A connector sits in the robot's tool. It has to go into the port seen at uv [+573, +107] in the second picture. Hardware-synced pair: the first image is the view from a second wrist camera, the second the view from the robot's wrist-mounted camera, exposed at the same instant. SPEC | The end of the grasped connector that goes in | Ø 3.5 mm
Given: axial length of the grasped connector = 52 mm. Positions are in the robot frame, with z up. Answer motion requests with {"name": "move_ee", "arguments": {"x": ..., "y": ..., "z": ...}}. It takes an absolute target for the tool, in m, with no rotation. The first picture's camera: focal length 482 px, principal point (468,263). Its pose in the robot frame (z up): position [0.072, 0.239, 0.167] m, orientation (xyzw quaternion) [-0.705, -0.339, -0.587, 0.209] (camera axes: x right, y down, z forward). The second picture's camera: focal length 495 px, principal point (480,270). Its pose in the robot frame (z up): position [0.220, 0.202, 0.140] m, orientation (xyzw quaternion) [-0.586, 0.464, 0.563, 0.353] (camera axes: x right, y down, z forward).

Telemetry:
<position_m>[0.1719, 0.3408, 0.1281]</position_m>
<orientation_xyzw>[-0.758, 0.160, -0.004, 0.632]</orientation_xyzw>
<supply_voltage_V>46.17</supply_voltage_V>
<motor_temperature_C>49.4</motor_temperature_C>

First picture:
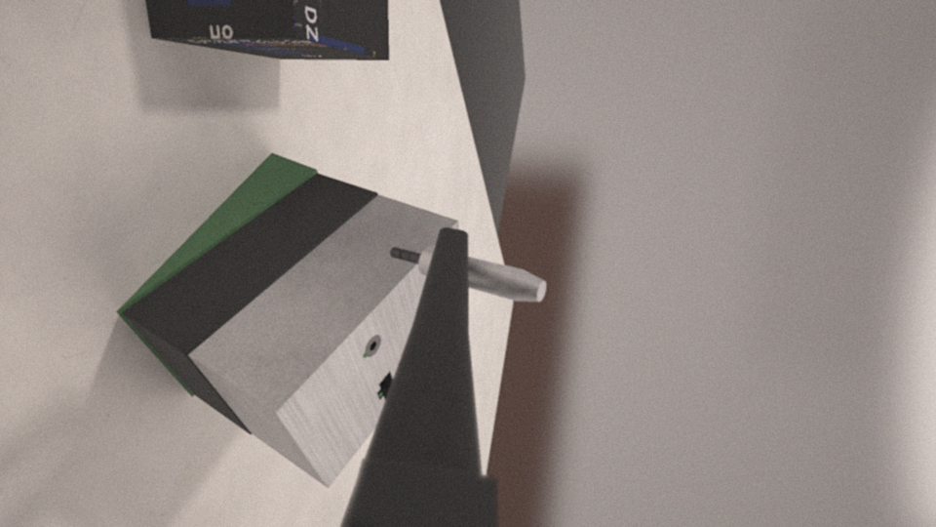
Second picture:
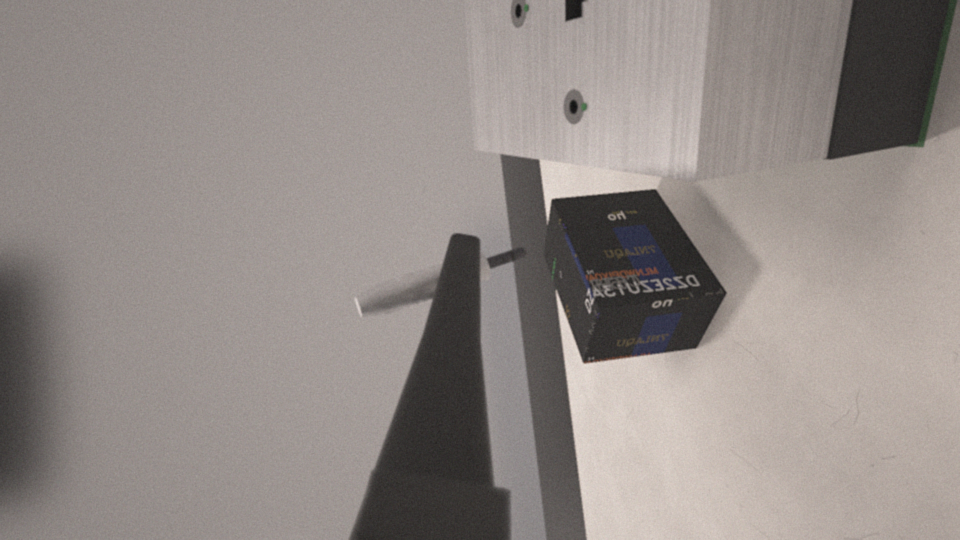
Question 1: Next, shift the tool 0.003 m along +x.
{"name": "move_ee", "arguments": {"x": 0.1749, "y": 0.3408, "z": 0.1281}}
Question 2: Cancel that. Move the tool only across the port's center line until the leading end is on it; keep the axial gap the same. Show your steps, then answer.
Now at [0.1719, 0.3408, 0.1281]
Move by [0.0416, -0.0117, -0.0039]
x: 0.1719 + 0.0416 = 0.2135
y: 0.3408 - 0.0117 = 0.3291
z: 0.1281 - 0.0039 = 0.1242
So: {"name": "move_ee", "arguments": {"x": 0.2135, "y": 0.3291, "z": 0.1242}}
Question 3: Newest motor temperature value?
49.4 C
